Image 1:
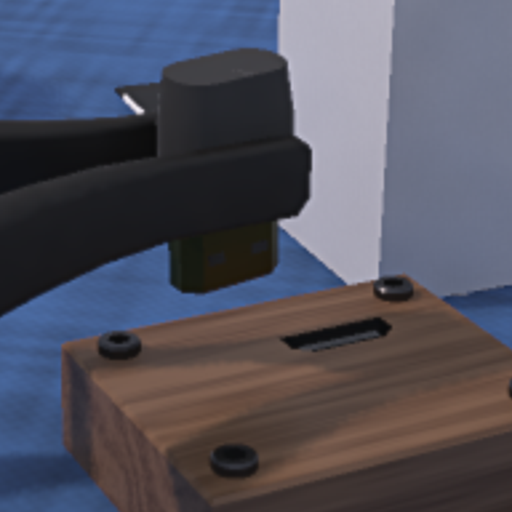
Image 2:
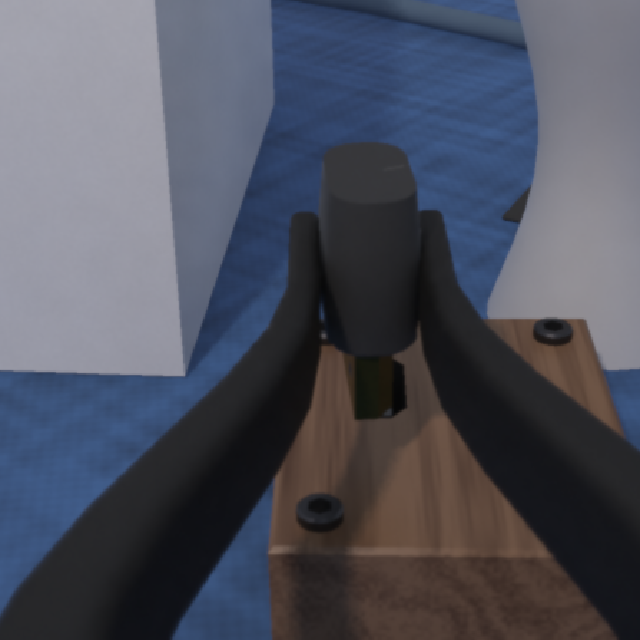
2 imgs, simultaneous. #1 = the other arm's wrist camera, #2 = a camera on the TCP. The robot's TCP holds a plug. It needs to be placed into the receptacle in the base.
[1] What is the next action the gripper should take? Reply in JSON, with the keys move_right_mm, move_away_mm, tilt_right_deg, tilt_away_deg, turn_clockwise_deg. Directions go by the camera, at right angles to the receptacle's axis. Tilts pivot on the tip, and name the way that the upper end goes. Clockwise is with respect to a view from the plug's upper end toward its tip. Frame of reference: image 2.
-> {"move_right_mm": 2.2, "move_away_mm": 14.8, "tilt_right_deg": 0, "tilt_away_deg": 2, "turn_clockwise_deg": 6}
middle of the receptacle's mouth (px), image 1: [340, 335]
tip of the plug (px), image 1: [228, 278]
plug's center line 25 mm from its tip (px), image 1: [225, 84]
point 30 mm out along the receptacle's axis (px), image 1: [351, 110]
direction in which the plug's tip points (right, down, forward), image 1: [0.01, 0.90, 0.43]
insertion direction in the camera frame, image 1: [-0.03, 0.91, 0.41]
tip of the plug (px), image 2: [367, 384]
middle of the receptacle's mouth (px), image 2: [385, 385]
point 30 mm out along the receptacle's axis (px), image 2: [387, 172]
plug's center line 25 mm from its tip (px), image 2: [368, 190]
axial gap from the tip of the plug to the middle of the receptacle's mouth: 10 mm
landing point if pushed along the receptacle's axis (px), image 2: [366, 452]
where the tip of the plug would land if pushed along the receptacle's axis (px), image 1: [227, 349]

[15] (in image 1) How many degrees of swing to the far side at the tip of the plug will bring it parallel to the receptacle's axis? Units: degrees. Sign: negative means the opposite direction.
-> -1

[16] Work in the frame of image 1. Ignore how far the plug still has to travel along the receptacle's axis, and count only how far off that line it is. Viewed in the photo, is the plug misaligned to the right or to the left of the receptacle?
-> Left

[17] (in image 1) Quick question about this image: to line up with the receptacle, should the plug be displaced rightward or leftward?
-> It should be displaced rightward.
